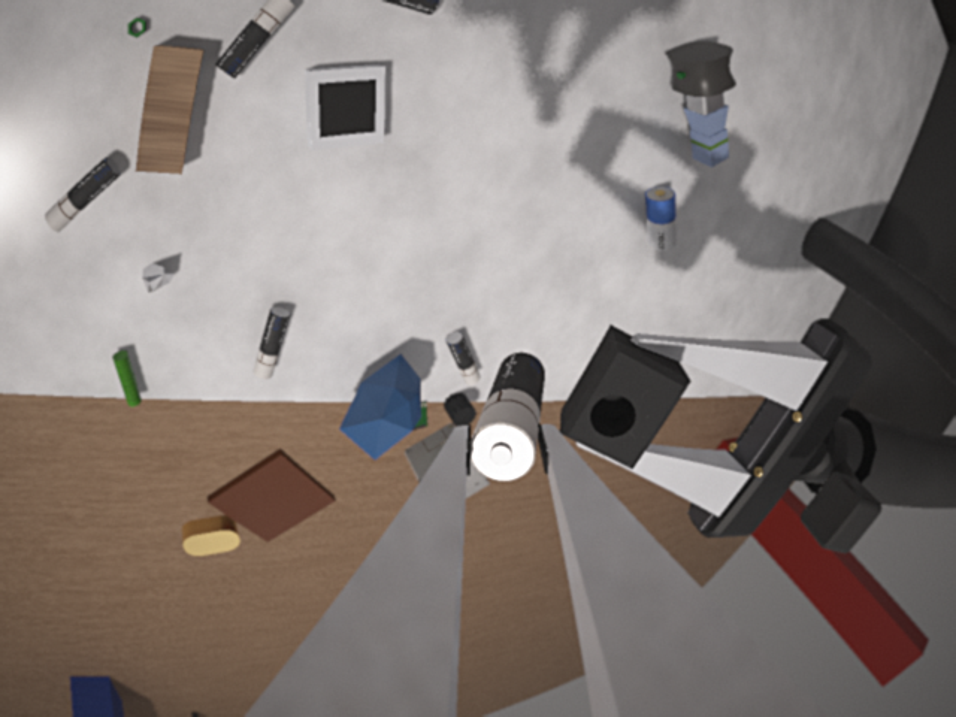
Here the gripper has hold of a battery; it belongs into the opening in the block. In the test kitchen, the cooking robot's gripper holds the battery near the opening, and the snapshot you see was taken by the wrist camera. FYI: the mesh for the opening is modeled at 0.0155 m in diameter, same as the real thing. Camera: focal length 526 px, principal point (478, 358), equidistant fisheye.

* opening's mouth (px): (613, 416)

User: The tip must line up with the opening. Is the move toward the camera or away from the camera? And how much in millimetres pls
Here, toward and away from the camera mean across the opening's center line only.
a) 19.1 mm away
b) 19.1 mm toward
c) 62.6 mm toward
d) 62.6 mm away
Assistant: a

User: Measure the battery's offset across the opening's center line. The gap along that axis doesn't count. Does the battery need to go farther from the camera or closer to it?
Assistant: Farther from the camera, by 19.1 mm.
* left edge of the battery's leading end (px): (498, 374)

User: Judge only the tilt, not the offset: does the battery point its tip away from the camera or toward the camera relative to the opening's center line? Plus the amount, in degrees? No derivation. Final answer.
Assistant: 0.0 degrees
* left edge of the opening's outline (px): (590, 416)
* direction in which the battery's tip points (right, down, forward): [0.16, -0.31, 0.94]
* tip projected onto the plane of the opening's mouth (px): (524, 362)
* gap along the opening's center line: 11.2 mm
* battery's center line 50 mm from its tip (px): (501, 453)
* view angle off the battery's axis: 20.4 degrees
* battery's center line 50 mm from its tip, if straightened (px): (501, 453)
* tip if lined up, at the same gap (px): (615, 431)
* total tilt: 0.0 degrees
